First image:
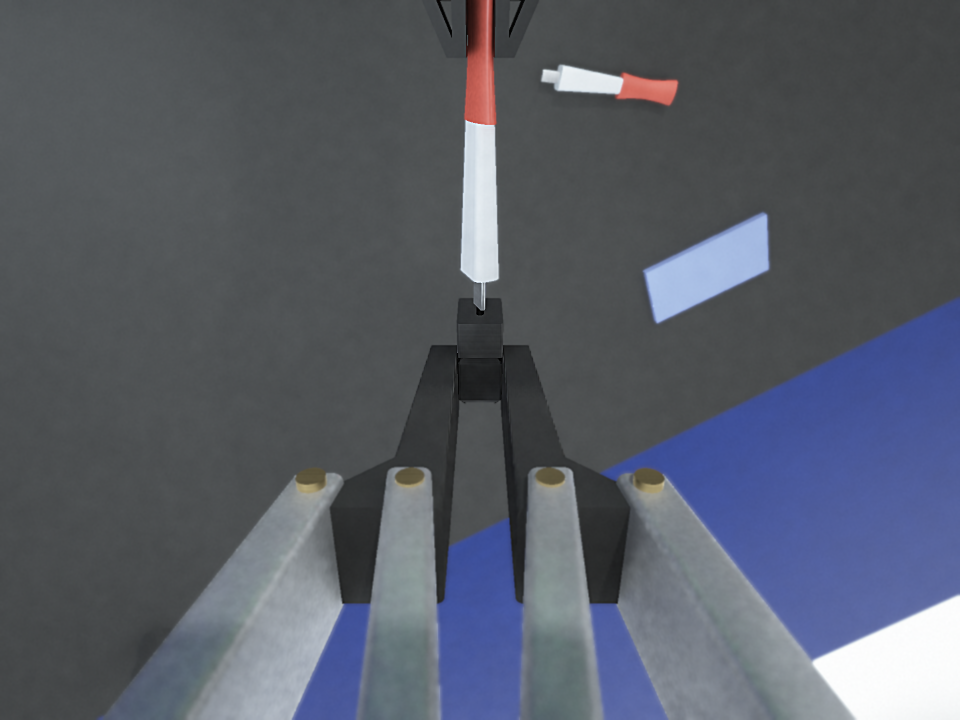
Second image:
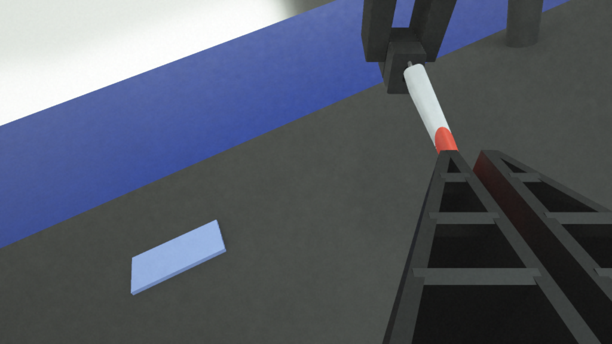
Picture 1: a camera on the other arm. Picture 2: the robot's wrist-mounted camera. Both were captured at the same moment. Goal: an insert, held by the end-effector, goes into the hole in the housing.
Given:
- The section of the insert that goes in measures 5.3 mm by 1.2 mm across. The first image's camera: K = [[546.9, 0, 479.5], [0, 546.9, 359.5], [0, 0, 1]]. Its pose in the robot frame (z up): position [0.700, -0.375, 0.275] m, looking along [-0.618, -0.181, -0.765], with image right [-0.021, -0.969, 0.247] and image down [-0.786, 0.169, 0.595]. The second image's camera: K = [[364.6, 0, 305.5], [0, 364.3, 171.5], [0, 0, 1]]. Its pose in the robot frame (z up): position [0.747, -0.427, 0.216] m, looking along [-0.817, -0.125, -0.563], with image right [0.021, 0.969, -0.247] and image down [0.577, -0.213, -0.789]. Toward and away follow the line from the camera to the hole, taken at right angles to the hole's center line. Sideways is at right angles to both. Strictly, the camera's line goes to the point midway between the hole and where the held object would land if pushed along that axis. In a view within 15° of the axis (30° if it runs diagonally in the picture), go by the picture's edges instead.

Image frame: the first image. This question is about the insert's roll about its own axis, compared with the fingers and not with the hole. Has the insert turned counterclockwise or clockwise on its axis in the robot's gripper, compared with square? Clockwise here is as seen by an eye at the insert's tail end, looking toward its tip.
Counterclockwise

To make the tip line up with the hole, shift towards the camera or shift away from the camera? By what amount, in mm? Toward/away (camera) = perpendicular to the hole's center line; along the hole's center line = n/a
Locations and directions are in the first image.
Away, 4 mm

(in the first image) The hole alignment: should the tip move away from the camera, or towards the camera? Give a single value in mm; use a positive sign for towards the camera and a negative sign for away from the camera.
-4

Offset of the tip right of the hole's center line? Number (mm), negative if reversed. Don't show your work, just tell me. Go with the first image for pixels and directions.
0

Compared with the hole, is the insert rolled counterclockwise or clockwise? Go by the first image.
Counterclockwise

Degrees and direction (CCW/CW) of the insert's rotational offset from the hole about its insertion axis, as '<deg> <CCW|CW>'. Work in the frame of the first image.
24.8 CCW

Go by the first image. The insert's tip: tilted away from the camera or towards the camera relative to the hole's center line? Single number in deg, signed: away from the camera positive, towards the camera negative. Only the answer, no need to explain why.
0.7

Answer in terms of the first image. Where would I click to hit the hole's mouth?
(480, 310)

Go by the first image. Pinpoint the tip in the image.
(479, 306)

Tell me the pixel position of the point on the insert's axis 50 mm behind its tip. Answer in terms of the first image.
(480, 74)

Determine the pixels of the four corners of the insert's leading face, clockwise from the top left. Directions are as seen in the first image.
(472, 302), (477, 301), (486, 310), (481, 311)

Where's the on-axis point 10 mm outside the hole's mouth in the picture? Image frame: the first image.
(480, 272)

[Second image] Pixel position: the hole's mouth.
(406, 74)

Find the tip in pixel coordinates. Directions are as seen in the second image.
(410, 67)

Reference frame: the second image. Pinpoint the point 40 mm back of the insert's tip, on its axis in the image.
(443, 140)

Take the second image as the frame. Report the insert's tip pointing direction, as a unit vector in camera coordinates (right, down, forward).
[0.00, -0.68, 0.74]

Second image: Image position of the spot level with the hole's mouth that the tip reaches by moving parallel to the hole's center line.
(409, 63)

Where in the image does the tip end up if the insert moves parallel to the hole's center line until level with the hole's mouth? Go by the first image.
(479, 317)
